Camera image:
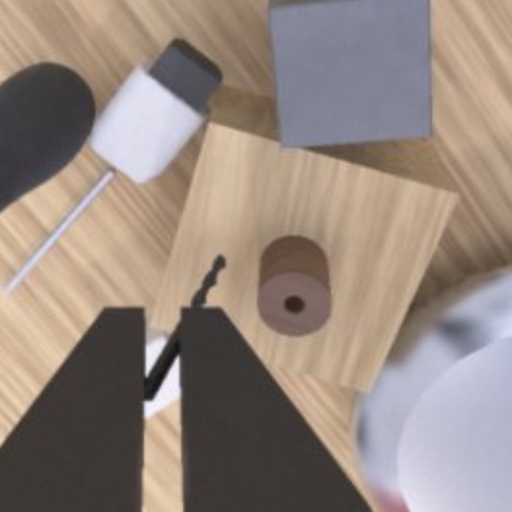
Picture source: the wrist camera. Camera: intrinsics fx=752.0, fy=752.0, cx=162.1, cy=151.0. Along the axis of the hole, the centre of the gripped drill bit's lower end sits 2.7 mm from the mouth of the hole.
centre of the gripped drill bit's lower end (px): (222, 259)
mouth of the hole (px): (294, 305)
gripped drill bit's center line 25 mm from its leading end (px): (191, 315)
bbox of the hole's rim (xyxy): [284, 296, 304, 313]
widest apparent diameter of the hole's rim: 20 px
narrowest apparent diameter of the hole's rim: 17 px
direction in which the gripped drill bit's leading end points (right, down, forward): [0.33, -0.34, 0.88]
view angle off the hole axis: 33 degrees
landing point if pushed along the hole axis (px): (223, 254)

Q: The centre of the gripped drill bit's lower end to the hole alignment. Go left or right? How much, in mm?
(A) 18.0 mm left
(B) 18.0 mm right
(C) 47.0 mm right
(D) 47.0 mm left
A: B

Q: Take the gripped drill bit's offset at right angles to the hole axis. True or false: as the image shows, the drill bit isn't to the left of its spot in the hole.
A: False

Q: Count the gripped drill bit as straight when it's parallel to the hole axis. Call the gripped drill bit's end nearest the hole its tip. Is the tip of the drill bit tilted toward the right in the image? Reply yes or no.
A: yes

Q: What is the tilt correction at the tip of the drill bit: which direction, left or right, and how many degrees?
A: Left, 11°

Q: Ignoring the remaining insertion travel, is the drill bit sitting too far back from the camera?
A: No.
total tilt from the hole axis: 11 degrees
